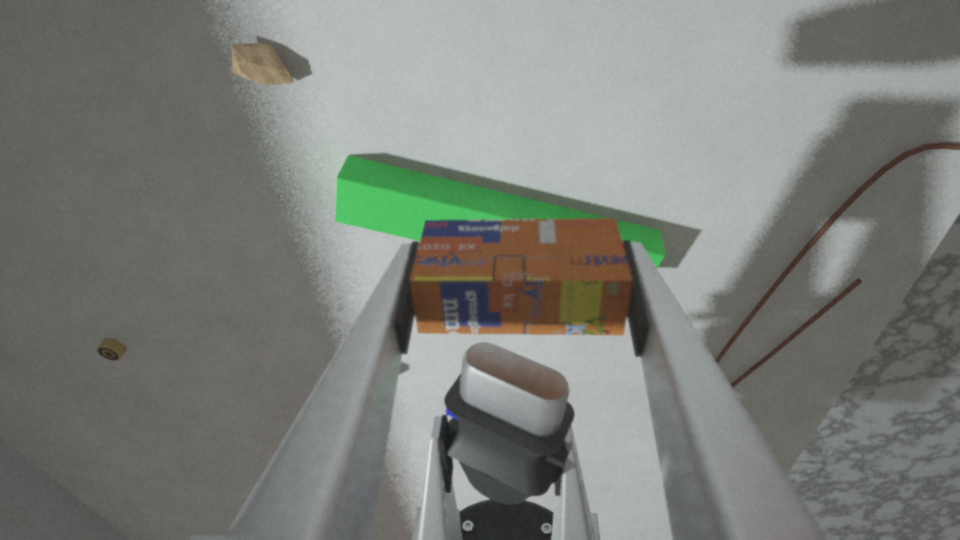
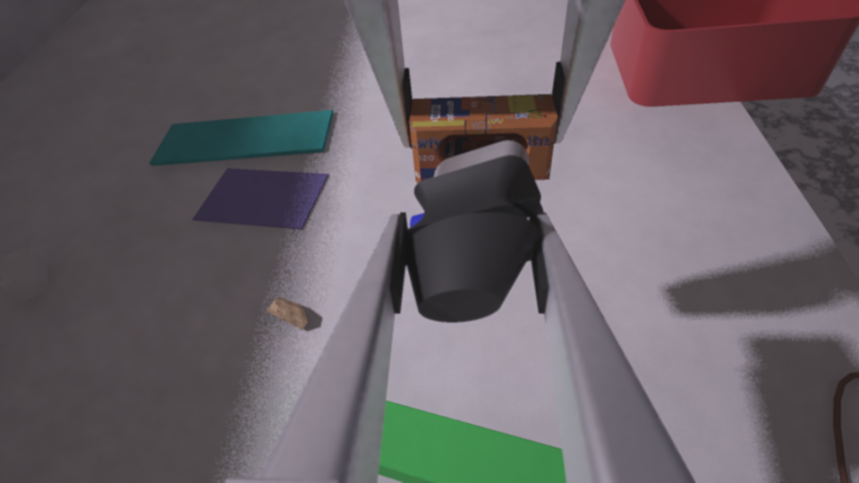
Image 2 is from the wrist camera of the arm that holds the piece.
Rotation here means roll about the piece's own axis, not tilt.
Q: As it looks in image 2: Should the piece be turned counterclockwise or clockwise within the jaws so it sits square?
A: Clockwise
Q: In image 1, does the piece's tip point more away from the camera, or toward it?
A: Toward
